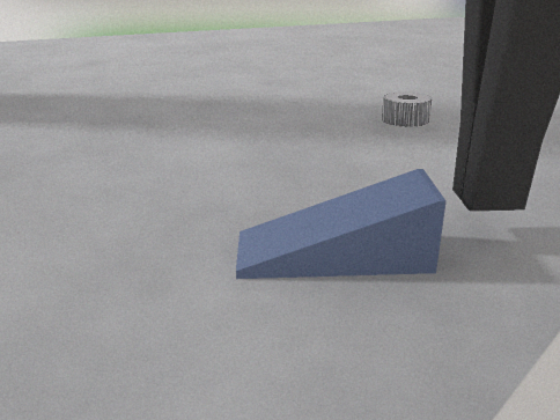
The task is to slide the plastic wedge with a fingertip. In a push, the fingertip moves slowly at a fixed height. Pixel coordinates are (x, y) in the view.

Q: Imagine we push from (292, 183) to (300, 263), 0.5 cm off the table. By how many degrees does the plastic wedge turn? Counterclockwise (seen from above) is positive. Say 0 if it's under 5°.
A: 59
